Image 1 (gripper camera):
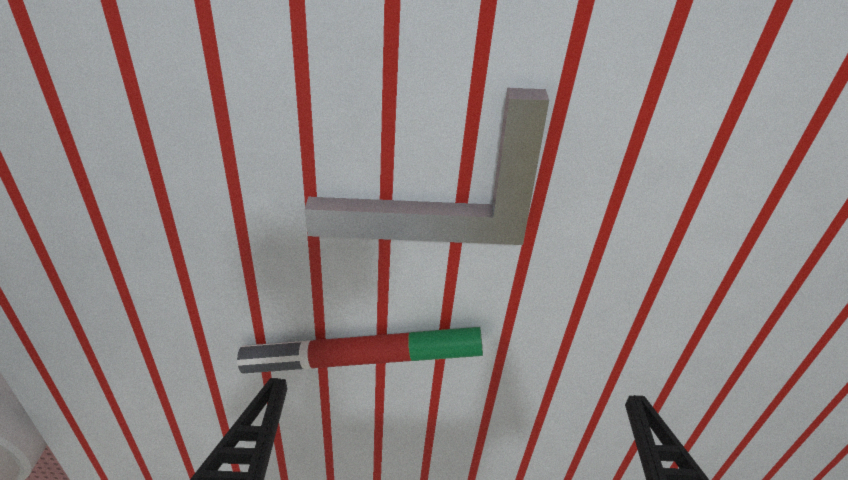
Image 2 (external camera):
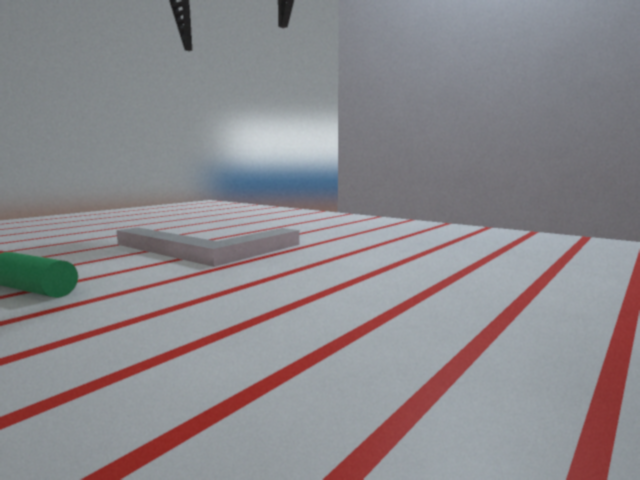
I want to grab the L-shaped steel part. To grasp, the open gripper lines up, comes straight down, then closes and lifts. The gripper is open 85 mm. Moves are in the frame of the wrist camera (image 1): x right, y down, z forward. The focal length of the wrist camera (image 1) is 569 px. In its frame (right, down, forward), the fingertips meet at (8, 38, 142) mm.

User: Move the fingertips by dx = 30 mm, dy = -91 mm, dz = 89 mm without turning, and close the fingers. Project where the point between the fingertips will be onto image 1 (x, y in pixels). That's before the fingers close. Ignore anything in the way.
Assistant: (516, 109)

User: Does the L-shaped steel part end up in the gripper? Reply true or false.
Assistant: true

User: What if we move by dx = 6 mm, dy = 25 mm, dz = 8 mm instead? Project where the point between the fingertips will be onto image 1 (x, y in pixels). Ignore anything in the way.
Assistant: (478, 478)
